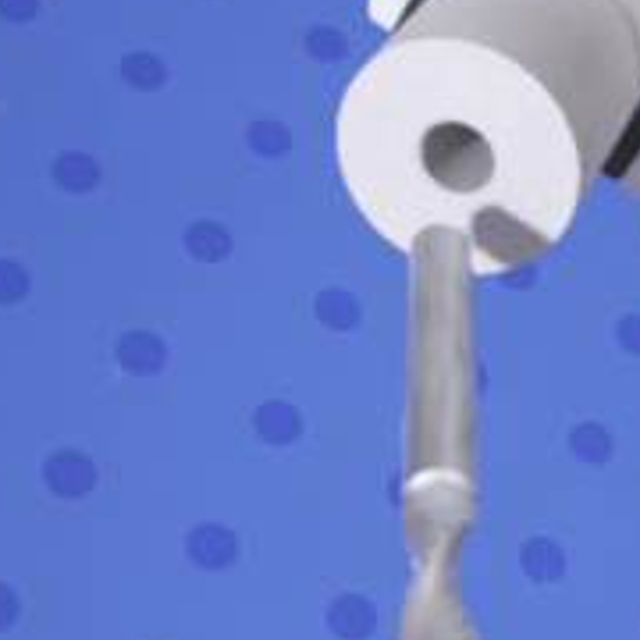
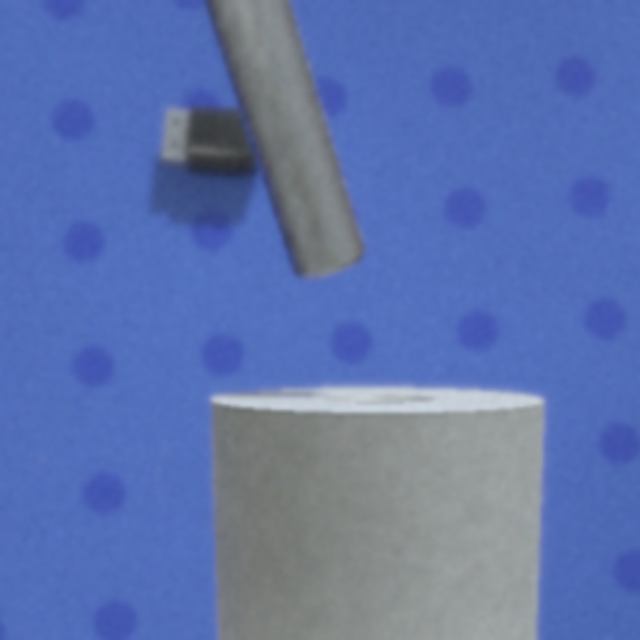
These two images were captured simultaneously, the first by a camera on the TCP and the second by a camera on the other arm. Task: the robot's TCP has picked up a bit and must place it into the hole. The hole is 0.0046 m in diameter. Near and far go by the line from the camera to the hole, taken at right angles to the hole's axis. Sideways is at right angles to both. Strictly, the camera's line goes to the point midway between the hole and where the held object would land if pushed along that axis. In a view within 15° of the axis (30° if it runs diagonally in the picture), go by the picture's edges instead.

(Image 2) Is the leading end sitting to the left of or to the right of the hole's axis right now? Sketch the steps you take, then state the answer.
Leading end at [332, 270], hole at [377, 398]
Gap along the axis ≈ 5.5 mm
Pushed straight in, it lands at [332, 395]
Its miss has a component of 44.7 px to the left
Scale that way ≈ 22.14 px/mm
Offset = 44.7 / 22.14 = 2.0 mm
=> Left
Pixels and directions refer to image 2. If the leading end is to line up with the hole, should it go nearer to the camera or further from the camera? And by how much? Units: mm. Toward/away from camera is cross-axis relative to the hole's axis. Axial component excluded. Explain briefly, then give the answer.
Image 2: leading end at [332, 270], hole at [377, 398]
Image 1: leading end at [440, 247], hole at [455, 160]
Let g be the gap along the axis, d the offset away from image 2's camera, and s the offset to the right in image 2
s ≈ -2.0 mm
In image 2 it looks 5.6 mm out along the axis: 1.0 g + 0.07 d = 5.6
In image 1 it looks 4.3 mm out along the axis: 0.55 g + 0.83 d + 0.08 s = 4.3
Solving: g = 5.5 mm, d = 1.7 mm
=> 1.7 mm nearer
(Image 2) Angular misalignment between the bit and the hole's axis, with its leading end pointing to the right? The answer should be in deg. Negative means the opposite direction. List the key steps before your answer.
Leading end at [332, 270]
10 mm back along its center line: [257, 34]
If it were straight, that would be at [330, 27]
The difference has a component of 71.8 px to the left
At about 23.68 px/mm, that's 71.8 / 23.68 = 3.0 mm
Its back end leans asin(3.0 / 10) = 17° that way, so its leading end points to the right
=> 17
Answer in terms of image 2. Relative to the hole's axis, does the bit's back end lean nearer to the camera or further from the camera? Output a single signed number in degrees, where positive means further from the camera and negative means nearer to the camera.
-8
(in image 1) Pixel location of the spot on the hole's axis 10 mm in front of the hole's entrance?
[394, 243]
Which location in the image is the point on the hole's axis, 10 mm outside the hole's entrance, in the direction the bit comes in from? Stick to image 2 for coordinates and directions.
[378, 160]
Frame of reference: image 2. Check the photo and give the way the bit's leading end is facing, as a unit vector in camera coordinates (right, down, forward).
[0.30, 0.88, 0.37]
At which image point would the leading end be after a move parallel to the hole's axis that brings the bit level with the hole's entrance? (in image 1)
[472, 201]
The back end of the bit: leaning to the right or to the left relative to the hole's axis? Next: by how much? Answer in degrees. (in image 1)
17 degrees right
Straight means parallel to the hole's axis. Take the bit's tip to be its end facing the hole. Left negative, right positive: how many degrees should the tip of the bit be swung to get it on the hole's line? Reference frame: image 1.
17°
